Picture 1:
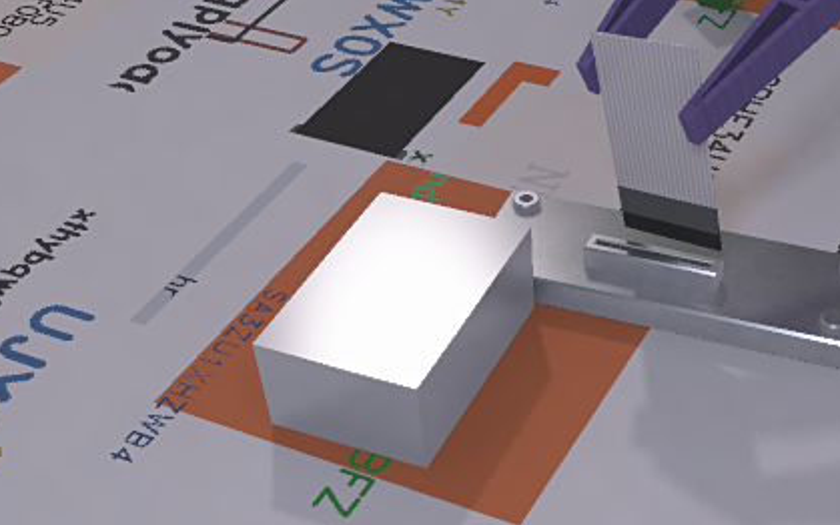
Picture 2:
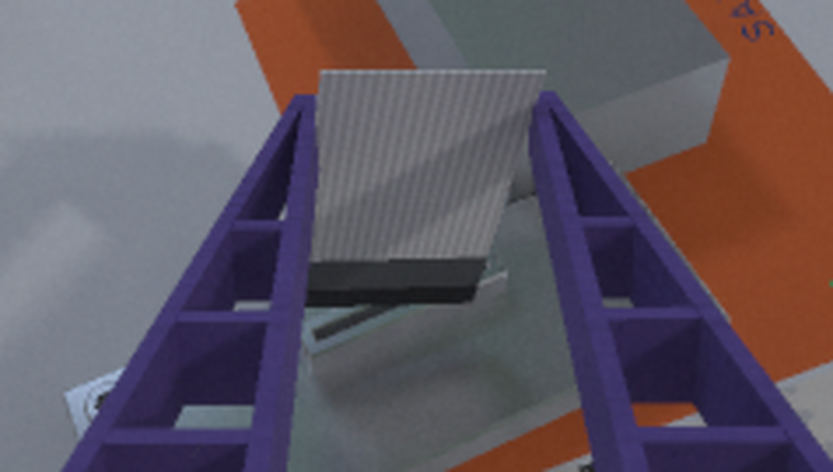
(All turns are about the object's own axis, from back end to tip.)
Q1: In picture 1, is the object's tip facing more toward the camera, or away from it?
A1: away

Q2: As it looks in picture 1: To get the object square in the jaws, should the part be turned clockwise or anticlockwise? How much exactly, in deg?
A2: clockwise, 8 degrees

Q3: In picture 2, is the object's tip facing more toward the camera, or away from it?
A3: away
